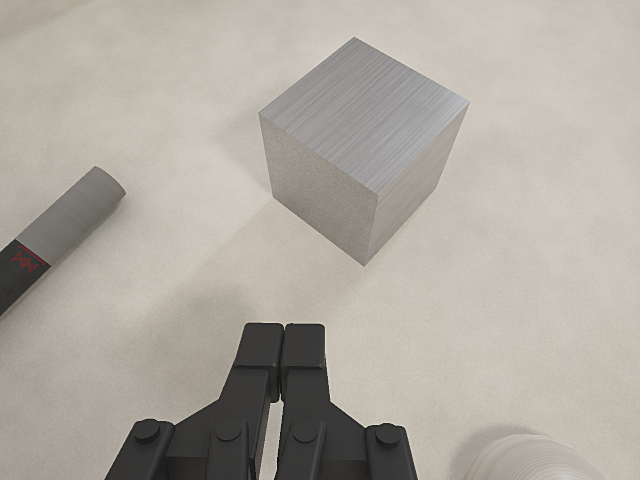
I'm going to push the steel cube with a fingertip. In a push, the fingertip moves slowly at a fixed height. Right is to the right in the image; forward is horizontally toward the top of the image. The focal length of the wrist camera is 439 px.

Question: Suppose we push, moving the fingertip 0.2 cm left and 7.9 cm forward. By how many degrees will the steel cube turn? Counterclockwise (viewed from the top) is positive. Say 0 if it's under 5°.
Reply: -28

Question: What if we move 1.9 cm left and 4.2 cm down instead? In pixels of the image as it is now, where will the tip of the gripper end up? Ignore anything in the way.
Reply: [238, 373]

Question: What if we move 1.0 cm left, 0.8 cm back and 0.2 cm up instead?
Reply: [244, 368]

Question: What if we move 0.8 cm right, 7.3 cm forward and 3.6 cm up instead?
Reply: [315, 37]

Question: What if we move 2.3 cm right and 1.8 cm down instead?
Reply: [365, 357]
